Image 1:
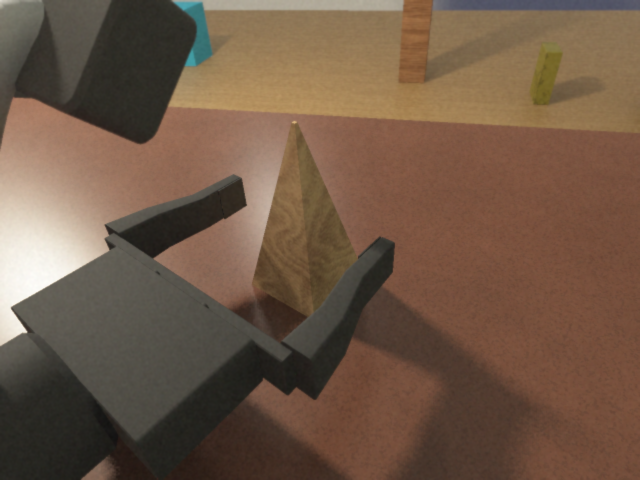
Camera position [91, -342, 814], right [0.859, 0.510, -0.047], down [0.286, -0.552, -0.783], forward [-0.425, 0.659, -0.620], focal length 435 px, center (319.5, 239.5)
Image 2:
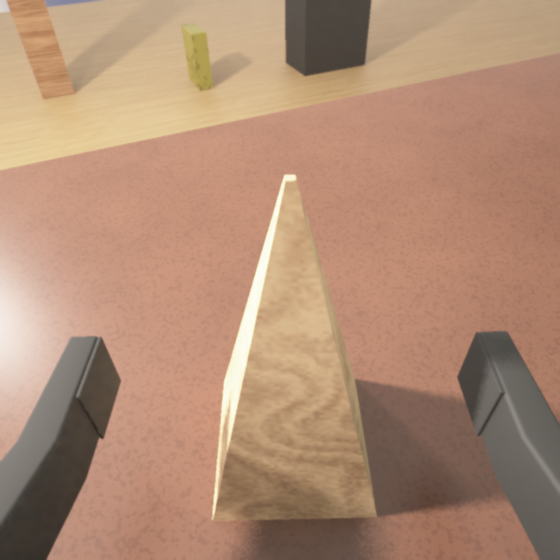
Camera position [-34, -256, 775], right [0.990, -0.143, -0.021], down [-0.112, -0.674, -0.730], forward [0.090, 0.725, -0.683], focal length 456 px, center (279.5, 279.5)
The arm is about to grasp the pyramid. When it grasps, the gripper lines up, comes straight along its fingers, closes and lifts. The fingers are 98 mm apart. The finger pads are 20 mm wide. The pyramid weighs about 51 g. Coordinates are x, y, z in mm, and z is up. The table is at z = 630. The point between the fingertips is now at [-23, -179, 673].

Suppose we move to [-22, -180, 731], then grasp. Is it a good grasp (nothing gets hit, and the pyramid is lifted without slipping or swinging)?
Yes

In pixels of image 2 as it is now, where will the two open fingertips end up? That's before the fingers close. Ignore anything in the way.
[36, 176] and [553, 167]
